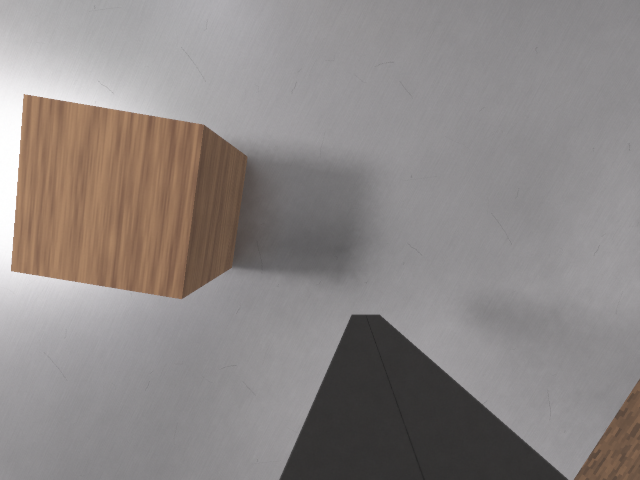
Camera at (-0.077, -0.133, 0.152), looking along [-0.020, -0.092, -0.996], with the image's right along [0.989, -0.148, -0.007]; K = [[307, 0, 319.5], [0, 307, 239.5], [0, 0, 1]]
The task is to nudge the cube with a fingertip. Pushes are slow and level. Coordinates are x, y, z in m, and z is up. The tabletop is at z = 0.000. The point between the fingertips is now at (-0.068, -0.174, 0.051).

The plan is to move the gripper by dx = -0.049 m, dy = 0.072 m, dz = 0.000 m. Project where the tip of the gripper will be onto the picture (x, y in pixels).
(181, 134)

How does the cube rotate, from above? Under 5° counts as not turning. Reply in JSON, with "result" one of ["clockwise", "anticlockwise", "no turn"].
{"result": "anticlockwise"}

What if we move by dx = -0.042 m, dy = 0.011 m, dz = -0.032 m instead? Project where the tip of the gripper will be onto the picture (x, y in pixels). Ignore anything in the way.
(255, 290)

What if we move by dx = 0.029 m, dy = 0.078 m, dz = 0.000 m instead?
(422, 74)

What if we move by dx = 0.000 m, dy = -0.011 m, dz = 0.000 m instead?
(368, 358)

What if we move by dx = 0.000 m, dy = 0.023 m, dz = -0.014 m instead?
(350, 254)

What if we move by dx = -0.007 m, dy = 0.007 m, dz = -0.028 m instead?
(338, 290)

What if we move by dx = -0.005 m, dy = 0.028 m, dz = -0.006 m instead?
(335, 247)
